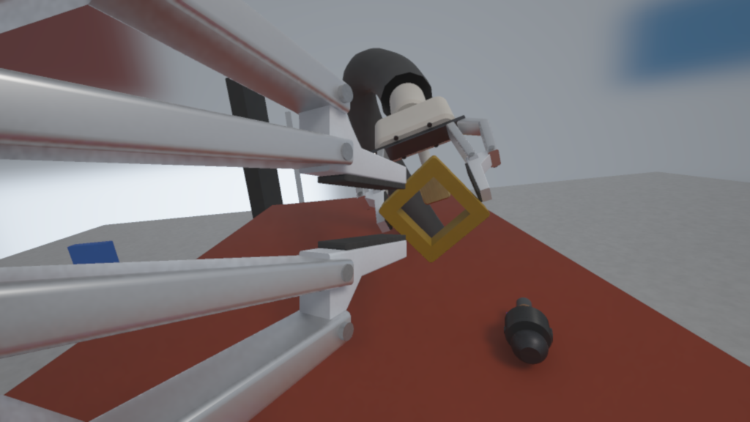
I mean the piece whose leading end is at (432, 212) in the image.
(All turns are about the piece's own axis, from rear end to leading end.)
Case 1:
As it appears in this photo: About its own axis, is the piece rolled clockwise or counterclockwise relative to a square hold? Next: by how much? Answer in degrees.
counterclockwise, 25 degrees
